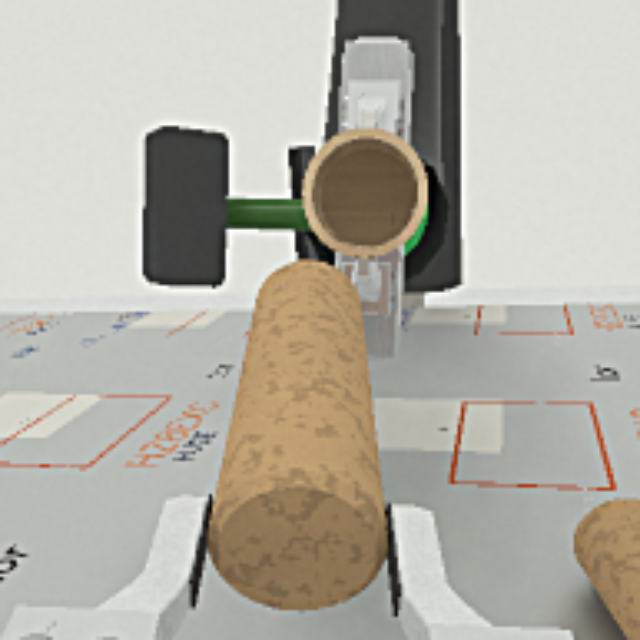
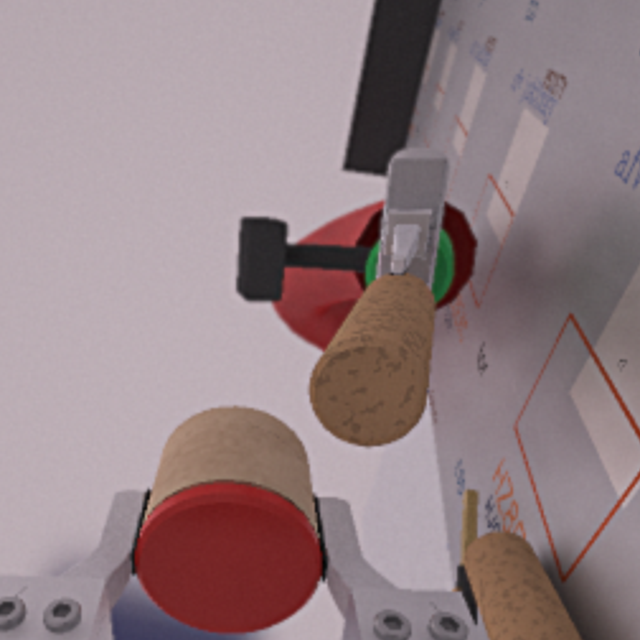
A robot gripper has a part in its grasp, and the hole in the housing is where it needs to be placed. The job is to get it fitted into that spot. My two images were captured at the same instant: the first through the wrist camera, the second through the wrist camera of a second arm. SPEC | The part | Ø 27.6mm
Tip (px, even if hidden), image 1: [308, 309]
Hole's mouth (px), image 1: [364, 194]
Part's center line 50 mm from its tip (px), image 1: [303, 404]
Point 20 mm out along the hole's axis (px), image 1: [361, 189]
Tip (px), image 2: [365, 396]
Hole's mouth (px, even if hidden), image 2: [234, 472]
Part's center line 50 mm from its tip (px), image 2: [385, 340]
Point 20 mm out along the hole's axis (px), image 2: [237, 427]
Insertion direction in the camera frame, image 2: [-0.04, 0.51, -0.86]
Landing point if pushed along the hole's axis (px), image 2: [376, 428]
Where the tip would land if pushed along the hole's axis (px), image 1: [313, 304]
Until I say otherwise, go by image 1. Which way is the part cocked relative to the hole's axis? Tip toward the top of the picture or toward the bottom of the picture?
Up
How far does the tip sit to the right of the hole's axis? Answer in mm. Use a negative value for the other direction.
-14
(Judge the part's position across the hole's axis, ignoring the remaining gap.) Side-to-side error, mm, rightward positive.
-14 mm
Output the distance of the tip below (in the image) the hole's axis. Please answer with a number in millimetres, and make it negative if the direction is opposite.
29
